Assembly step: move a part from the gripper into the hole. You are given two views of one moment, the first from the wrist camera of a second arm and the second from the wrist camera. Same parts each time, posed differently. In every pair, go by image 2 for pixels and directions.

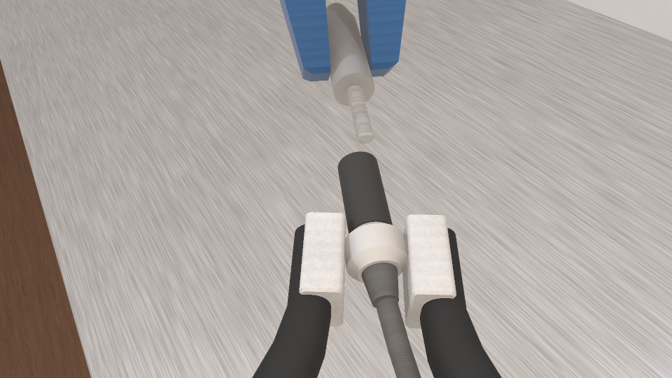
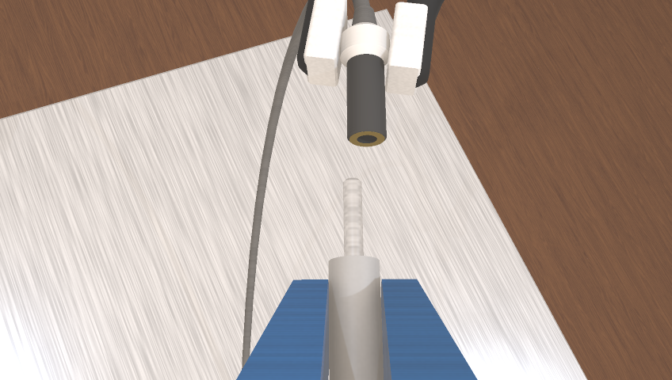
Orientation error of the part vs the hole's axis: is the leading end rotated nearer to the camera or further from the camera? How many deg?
Further, 0.6°
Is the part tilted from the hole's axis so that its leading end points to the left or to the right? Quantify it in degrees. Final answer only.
Left, 0.5°
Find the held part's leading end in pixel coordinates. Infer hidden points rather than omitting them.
(352, 180)
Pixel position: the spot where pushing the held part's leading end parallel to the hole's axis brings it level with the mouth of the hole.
(351, 141)
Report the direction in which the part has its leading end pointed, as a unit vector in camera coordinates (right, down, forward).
[-0.01, -0.94, 0.35]

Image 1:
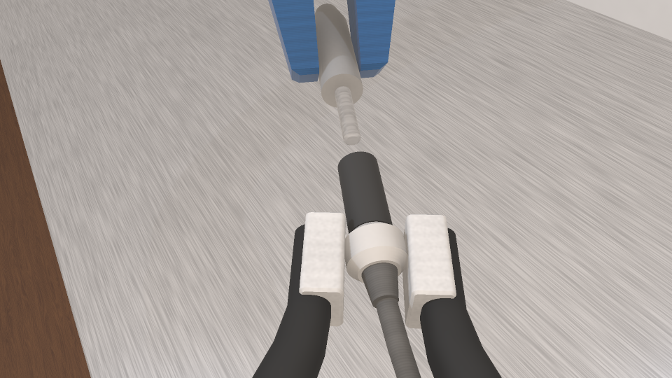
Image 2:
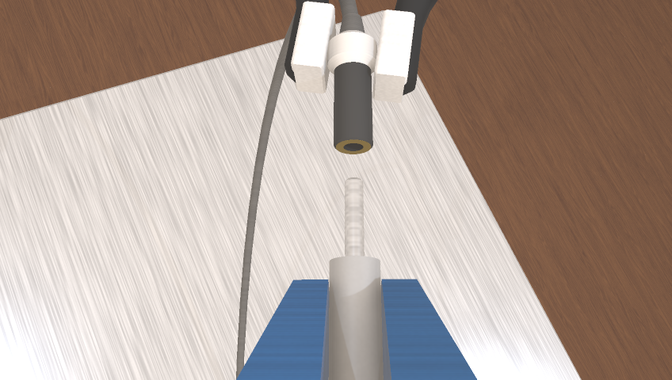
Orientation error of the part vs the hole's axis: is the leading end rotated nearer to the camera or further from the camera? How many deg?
0.0°
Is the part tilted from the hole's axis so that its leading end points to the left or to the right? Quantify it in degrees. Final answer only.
0.0°
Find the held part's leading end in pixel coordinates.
(353, 179)
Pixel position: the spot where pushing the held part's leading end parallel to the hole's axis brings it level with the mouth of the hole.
(353, 147)
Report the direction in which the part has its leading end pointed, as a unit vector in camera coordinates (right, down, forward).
[0.00, -0.94, 0.34]

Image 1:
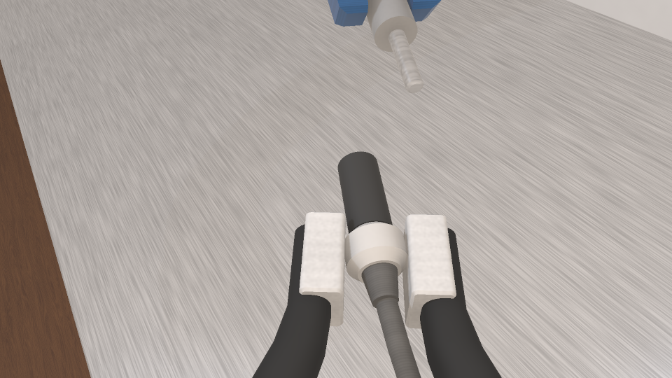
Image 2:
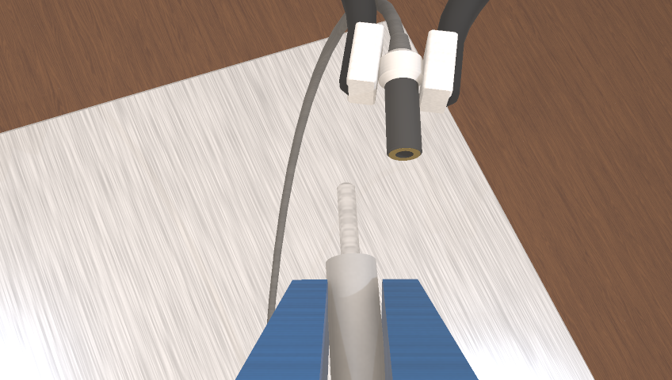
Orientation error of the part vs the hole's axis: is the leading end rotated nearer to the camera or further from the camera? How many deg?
Further, 7.3°
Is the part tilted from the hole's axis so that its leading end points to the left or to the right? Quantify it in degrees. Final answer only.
Left, 3.5°
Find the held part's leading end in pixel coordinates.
(345, 185)
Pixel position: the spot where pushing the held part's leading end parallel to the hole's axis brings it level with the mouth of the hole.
(345, 137)
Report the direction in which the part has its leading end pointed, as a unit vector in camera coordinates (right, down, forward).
[-0.05, -0.89, 0.46]
